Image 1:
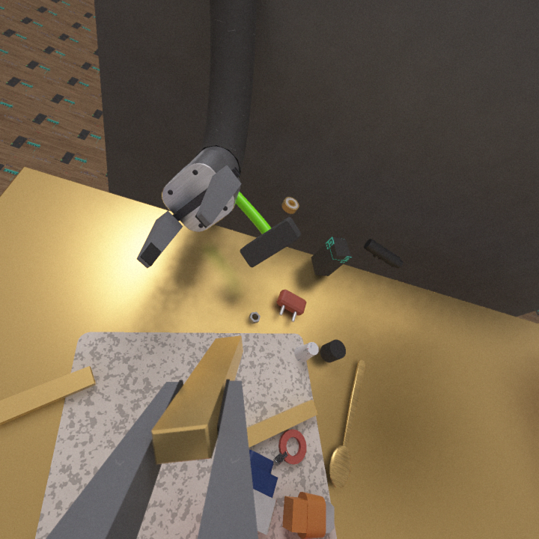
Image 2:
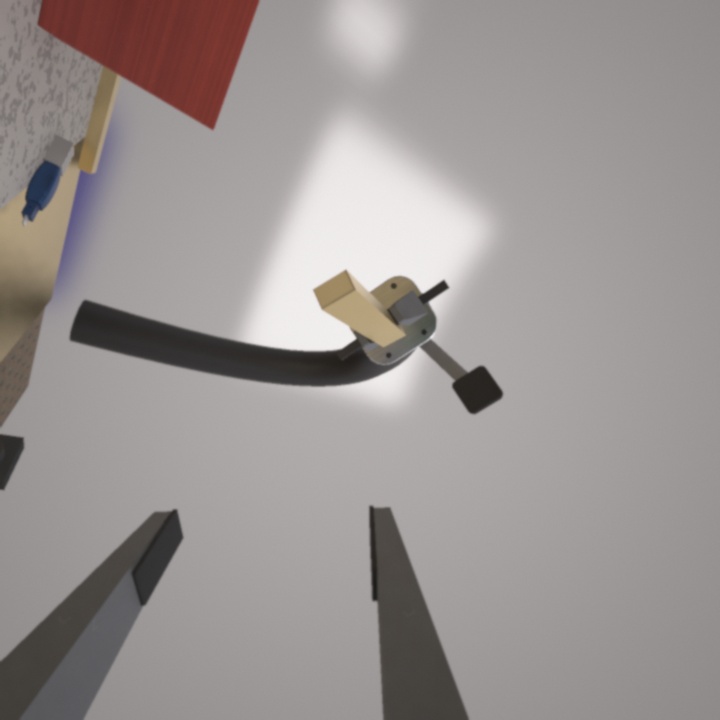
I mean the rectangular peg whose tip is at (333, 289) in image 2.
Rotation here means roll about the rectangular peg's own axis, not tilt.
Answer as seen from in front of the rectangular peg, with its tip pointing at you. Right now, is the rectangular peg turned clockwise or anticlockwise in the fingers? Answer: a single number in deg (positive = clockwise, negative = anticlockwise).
5
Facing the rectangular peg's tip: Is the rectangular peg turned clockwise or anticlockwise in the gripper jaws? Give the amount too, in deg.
clockwise, 5 deg
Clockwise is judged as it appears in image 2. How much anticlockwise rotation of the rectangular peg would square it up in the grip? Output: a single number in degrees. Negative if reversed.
5
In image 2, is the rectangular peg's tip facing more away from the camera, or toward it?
toward
